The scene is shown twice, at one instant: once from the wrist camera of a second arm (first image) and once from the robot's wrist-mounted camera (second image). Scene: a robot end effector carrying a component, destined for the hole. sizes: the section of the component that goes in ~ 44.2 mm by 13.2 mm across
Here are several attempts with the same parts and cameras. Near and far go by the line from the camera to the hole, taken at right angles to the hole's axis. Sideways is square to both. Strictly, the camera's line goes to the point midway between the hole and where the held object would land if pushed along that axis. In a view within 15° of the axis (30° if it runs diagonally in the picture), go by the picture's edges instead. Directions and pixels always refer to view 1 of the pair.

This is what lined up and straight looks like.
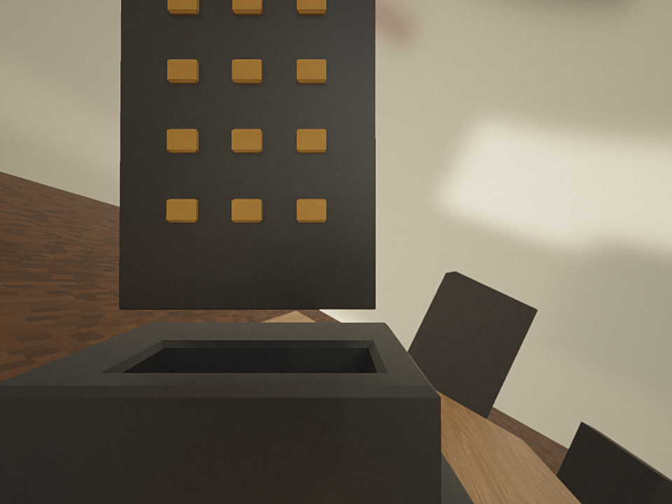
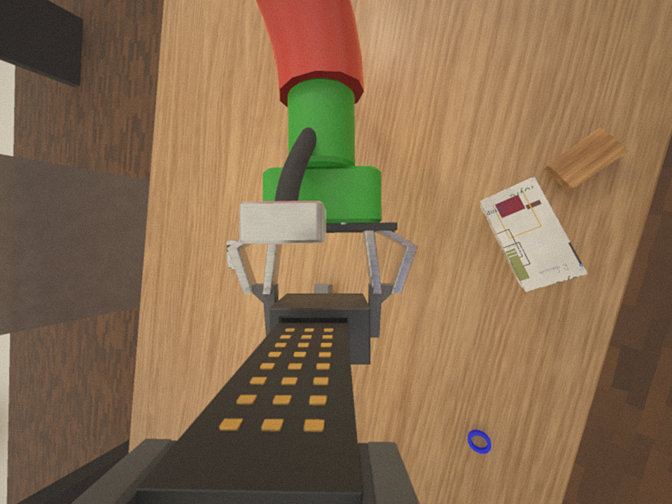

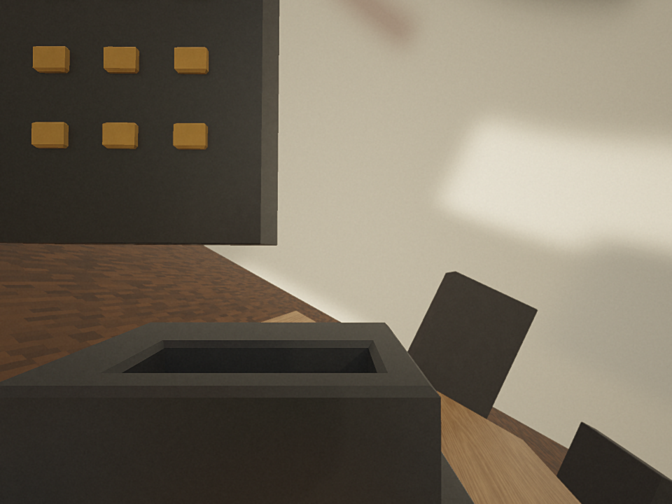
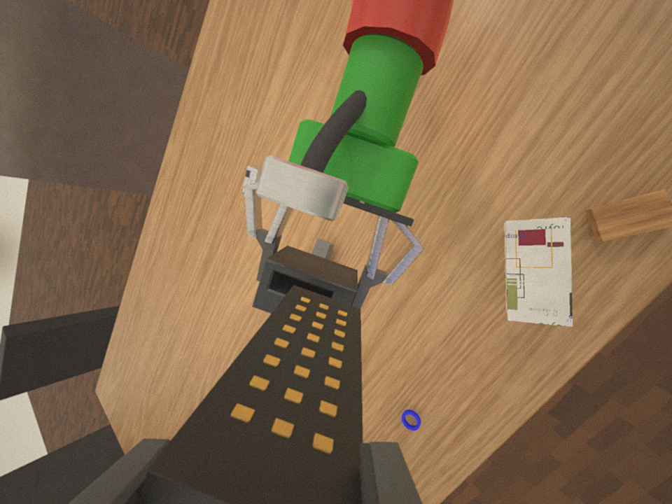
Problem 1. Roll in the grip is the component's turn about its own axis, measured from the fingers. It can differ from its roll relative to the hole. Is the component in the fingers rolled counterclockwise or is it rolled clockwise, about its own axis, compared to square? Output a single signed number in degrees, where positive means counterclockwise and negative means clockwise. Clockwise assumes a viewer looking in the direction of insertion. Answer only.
-19
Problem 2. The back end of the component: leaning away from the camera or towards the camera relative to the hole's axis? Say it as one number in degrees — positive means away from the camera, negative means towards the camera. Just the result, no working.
0

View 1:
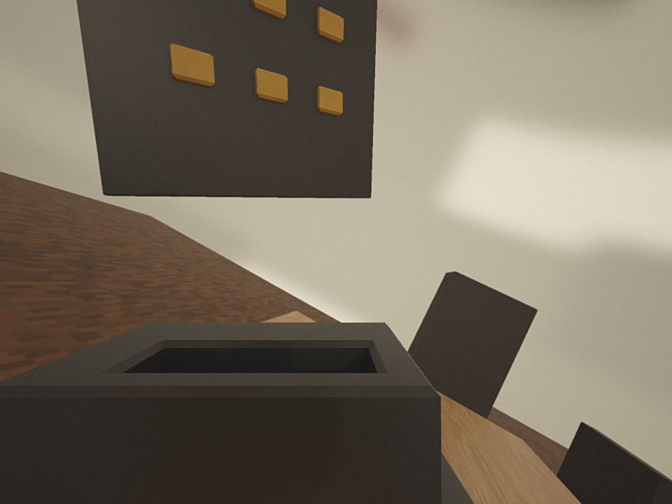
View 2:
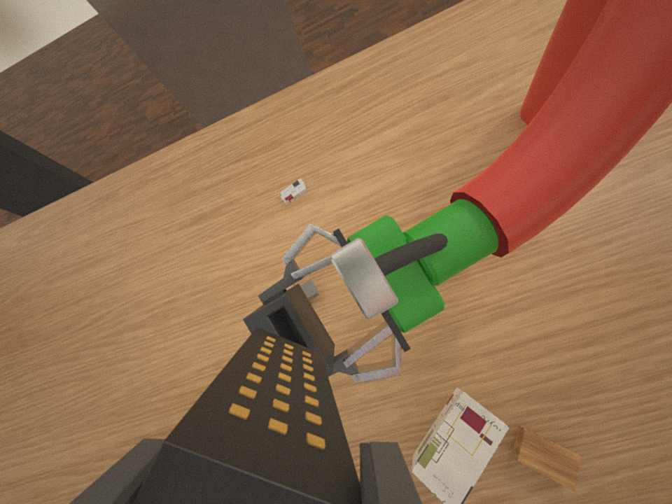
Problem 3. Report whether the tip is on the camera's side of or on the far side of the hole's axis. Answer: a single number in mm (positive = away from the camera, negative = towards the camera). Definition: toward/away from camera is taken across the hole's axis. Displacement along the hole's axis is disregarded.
-2.9
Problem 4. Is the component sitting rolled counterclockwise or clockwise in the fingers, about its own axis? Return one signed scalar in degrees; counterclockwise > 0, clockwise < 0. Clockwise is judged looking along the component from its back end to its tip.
-24
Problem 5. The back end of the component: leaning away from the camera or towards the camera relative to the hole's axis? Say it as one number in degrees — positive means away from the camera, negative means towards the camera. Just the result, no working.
-10

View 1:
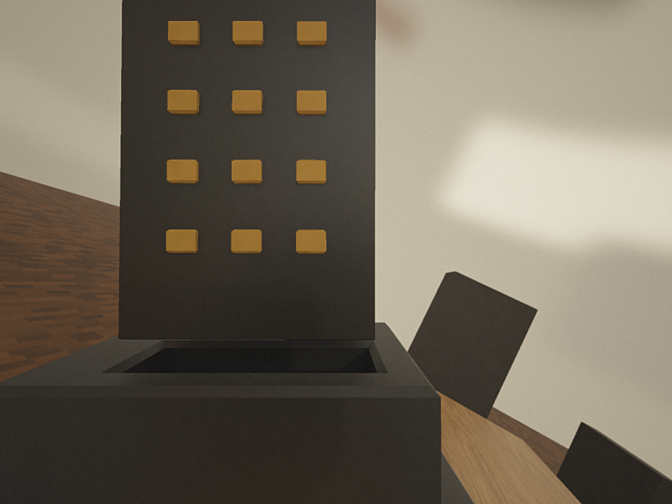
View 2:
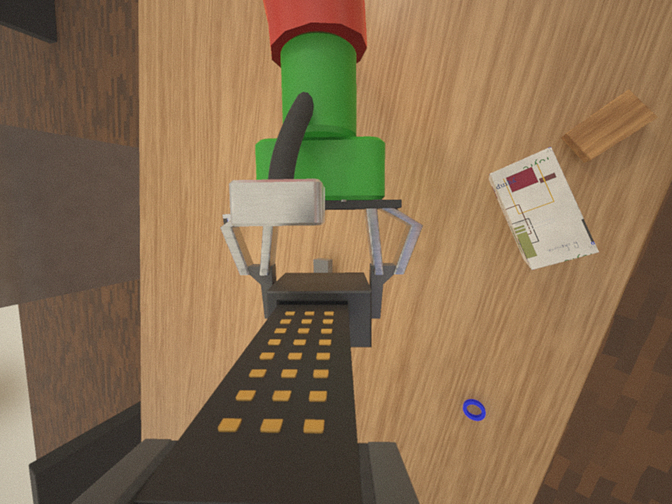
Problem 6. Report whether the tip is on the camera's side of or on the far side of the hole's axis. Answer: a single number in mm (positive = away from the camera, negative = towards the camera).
0.2
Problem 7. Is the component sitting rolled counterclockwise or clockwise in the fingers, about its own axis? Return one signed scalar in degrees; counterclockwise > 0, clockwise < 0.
0
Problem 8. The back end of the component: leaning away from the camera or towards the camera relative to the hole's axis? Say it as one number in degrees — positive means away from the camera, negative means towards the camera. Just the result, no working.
0

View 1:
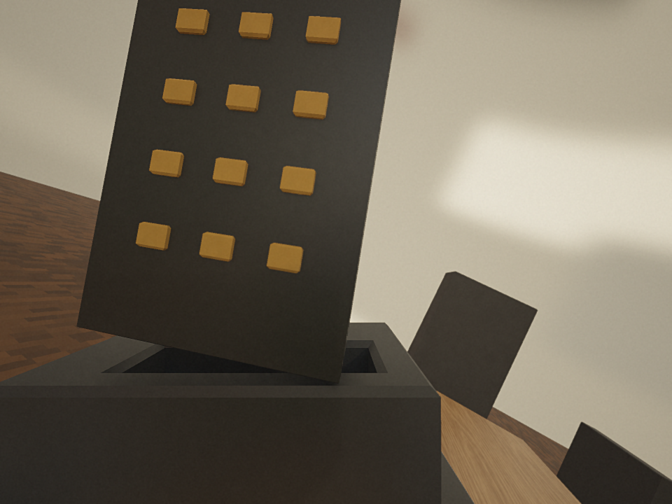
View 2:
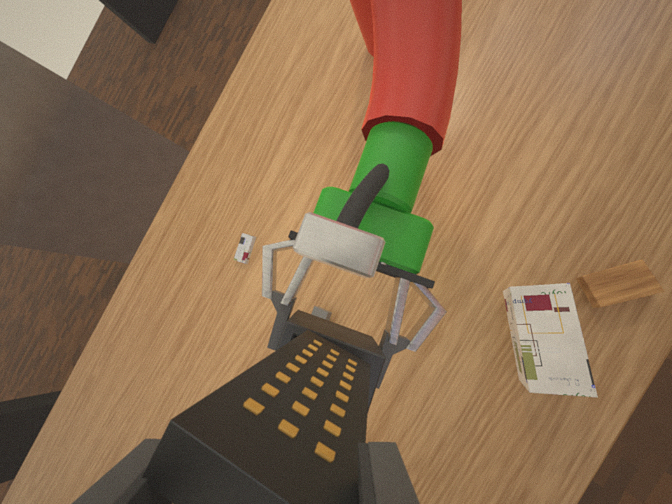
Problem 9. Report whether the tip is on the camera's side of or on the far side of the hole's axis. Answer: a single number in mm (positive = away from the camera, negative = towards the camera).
-2.3
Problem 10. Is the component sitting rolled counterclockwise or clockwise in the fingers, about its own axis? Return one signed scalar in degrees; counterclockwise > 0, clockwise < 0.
-26

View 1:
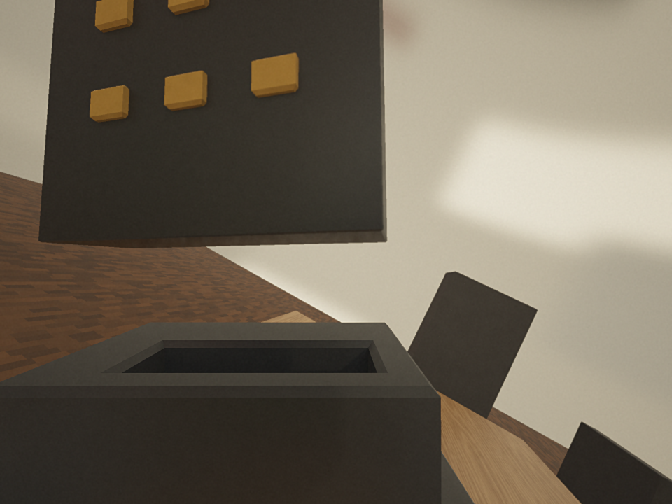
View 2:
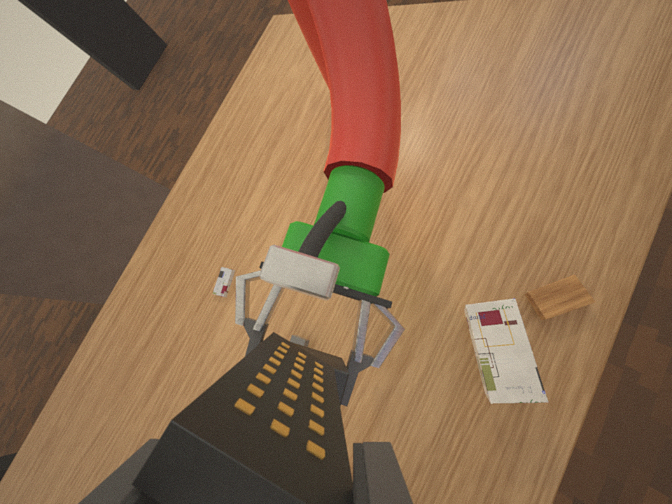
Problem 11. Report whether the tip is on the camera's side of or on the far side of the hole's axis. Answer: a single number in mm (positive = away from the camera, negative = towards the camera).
-15.6
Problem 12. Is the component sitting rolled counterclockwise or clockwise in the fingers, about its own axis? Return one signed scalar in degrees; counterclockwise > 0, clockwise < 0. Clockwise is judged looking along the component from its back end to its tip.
-30
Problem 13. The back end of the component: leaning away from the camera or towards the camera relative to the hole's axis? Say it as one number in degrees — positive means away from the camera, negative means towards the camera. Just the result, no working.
3
